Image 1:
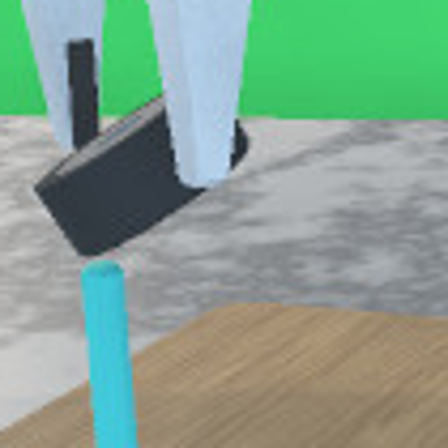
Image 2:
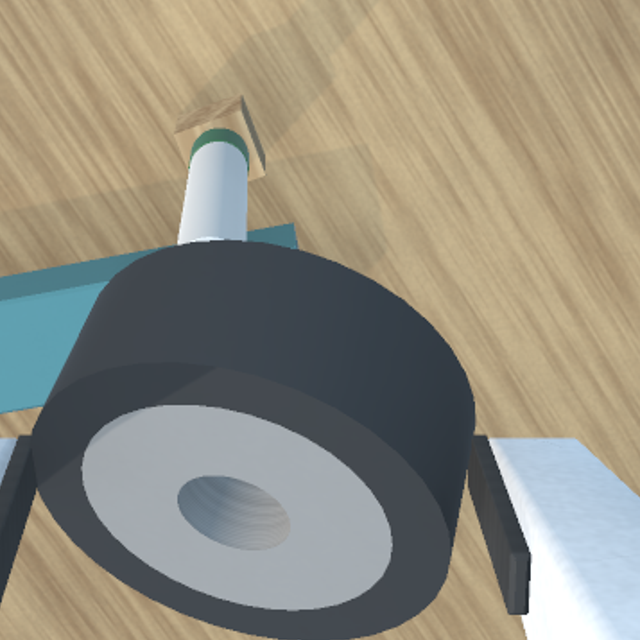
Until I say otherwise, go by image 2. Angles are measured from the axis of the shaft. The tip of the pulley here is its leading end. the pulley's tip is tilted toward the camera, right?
yes
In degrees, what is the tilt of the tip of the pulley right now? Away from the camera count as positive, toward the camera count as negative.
-25.6°
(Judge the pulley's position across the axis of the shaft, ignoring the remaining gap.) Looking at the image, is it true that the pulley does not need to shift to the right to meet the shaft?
Yes
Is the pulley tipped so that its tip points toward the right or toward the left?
Its tip points toward the right.
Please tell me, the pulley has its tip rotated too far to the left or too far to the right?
Too far to the right.
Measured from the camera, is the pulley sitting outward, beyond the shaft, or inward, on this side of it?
Inward
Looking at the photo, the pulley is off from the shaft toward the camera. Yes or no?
Yes
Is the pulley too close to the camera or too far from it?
Too close
